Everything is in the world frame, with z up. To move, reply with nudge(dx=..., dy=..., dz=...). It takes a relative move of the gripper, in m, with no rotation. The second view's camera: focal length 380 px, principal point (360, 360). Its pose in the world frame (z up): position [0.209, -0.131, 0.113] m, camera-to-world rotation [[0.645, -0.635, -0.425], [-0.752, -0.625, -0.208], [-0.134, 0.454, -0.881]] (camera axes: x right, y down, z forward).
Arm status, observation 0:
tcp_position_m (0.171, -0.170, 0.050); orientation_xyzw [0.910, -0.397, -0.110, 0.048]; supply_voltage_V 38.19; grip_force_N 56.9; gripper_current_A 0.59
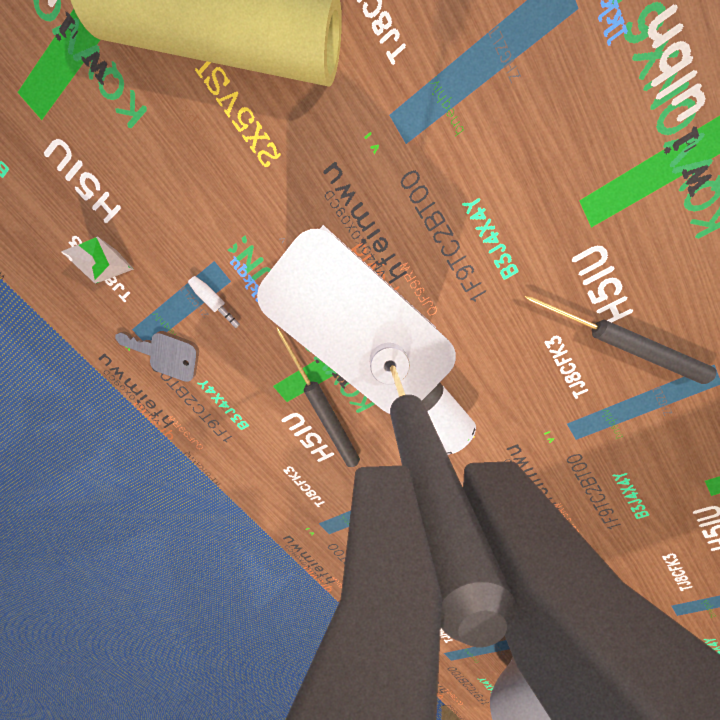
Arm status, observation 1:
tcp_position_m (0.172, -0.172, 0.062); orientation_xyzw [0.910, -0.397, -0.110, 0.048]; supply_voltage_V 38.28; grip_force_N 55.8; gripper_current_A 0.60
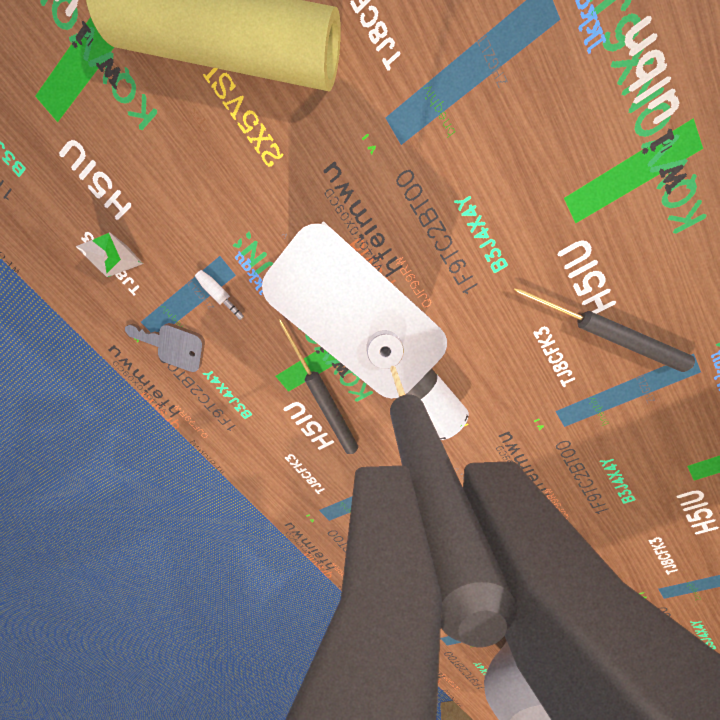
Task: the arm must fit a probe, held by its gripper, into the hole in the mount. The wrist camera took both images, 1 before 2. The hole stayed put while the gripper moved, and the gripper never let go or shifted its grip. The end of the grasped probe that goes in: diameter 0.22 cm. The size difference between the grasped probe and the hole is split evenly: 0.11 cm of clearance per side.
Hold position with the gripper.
nudge(dx=0.000, dy=0.000, dz=0.000)
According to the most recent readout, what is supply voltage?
38.28 V
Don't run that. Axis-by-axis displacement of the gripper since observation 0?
(0.001, -0.002, 0.012)
